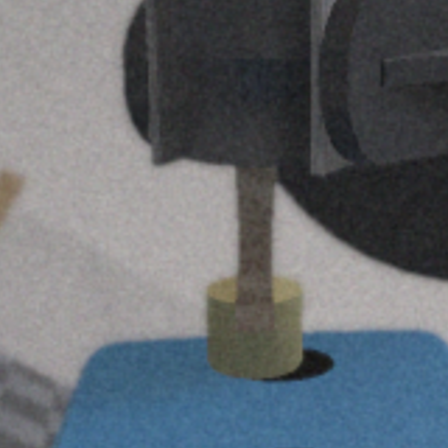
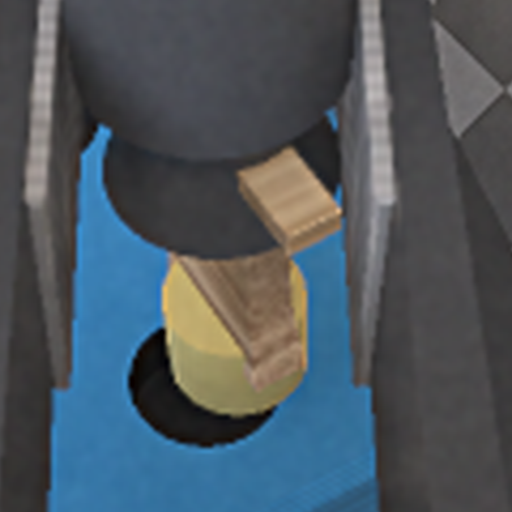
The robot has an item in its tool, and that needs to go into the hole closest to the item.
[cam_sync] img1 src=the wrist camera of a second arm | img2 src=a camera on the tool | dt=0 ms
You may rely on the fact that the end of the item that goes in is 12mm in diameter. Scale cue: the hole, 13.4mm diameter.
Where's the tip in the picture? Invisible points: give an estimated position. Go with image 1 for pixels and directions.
[254, 361]
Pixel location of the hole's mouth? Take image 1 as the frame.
[281, 363]
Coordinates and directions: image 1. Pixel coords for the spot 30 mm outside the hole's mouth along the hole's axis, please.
[276, 129]
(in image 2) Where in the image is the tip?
[239, 359]
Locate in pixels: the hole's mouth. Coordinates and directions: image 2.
[205, 379]
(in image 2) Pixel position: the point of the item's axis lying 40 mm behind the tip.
[212, 45]
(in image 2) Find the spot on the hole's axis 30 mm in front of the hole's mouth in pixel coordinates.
[202, 167]
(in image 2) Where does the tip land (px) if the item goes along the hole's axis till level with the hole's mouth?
[239, 362]
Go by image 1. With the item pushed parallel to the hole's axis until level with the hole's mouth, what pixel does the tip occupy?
[254, 365]
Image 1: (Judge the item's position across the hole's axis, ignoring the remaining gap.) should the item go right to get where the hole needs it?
yes
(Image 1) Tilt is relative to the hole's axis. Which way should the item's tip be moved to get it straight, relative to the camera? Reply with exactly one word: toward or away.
toward
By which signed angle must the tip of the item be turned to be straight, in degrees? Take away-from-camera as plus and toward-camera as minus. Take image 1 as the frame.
-3°
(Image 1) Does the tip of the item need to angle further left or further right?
Further right
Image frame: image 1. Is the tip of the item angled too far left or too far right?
Too far left
